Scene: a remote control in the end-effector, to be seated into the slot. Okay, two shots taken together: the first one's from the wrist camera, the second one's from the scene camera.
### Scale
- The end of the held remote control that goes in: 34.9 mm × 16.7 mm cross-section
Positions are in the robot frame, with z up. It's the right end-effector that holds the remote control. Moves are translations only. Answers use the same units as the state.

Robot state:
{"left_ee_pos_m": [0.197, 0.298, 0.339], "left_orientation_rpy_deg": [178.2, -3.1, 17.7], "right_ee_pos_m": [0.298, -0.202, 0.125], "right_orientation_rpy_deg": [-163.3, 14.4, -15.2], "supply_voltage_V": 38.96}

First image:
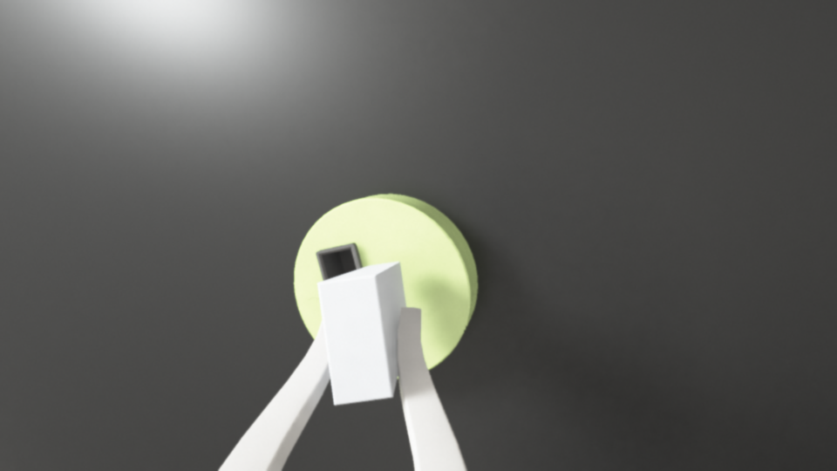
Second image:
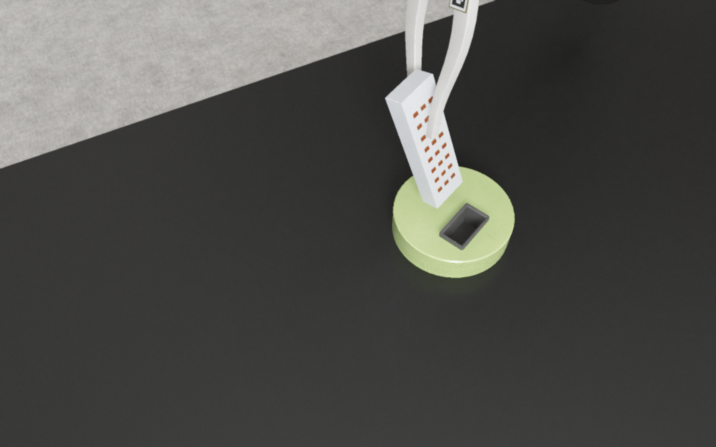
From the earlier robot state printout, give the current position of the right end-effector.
[0.298, -0.202, 0.125]
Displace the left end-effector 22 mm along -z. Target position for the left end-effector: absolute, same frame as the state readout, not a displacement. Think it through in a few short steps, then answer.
Now at [0.197, 0.298, 0.339]
Move by [0.000, 0.000, -0.022]
x: 0.197 + 0.000 = 0.197
y: 0.298 + 0.000 = 0.298
z: 0.339 - 0.022 = 0.317
Answer: [0.197, 0.298, 0.317]
